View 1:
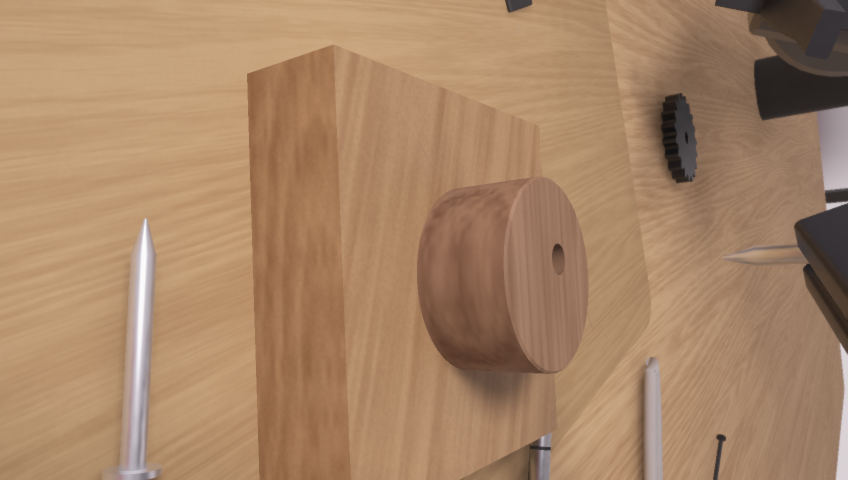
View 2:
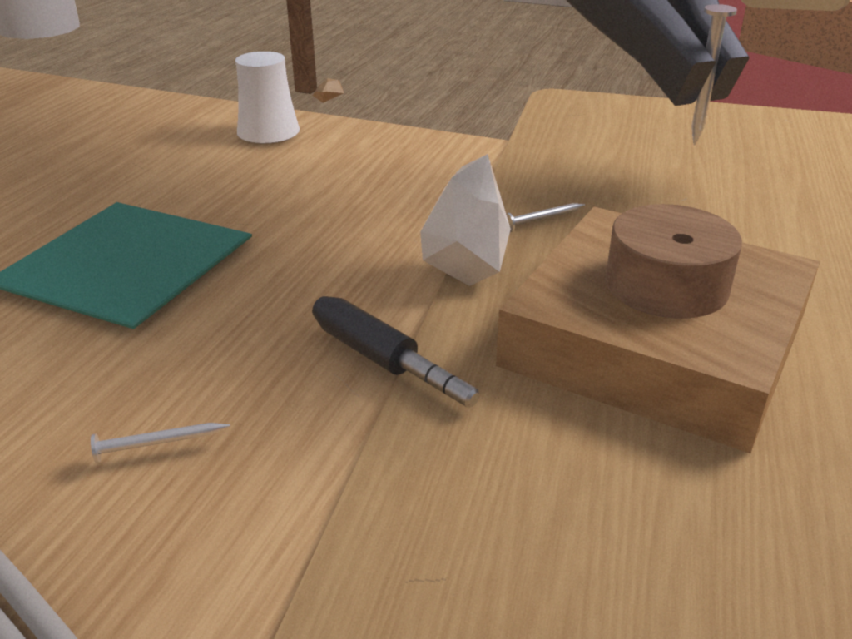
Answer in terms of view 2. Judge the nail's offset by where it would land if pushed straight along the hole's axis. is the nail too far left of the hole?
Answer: yes
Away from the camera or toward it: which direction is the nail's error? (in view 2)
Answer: Toward the camera.
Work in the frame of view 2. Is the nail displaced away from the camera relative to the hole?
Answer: No
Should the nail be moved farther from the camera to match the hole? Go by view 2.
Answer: Yes
